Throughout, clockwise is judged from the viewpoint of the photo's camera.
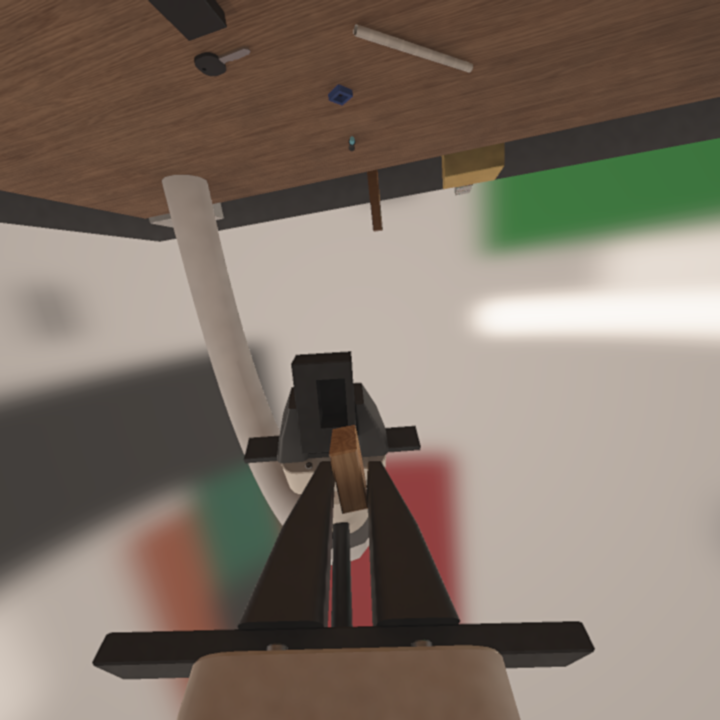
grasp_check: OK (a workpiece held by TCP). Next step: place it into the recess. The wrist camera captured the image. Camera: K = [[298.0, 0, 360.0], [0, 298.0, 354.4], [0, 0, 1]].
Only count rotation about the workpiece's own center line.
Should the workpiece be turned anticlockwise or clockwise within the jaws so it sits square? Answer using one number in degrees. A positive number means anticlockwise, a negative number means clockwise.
-11
